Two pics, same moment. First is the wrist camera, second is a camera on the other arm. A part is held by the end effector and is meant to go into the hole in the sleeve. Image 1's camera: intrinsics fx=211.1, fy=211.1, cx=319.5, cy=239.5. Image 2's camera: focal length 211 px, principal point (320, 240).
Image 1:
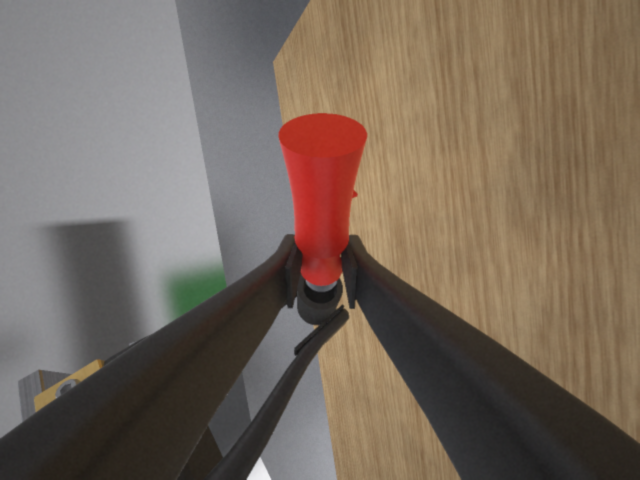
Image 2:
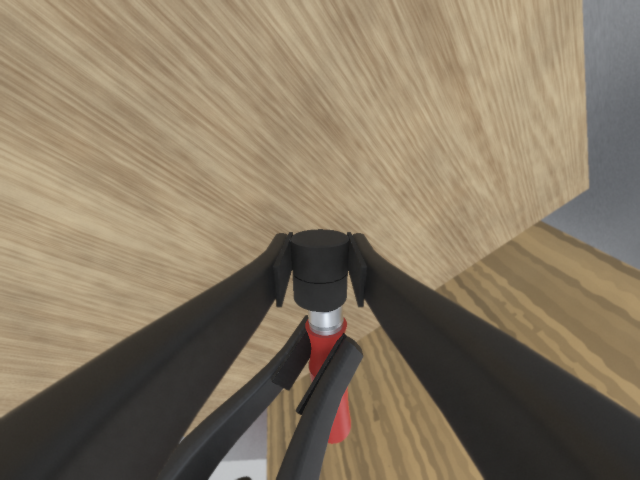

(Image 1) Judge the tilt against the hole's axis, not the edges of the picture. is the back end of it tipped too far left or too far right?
left
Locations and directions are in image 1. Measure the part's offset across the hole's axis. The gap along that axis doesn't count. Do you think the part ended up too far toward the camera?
No
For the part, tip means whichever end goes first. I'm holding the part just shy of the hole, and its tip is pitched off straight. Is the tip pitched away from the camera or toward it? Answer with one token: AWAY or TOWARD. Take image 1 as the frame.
AWAY
